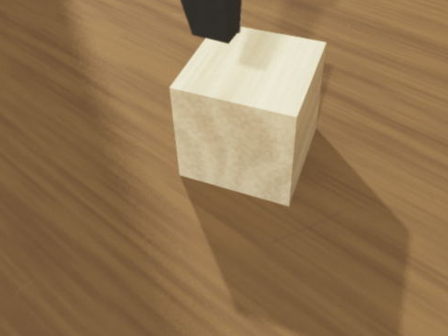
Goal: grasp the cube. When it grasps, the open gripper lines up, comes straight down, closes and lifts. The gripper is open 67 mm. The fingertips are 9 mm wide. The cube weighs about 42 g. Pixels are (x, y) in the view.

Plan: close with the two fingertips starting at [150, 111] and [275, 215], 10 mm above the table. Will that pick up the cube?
No.
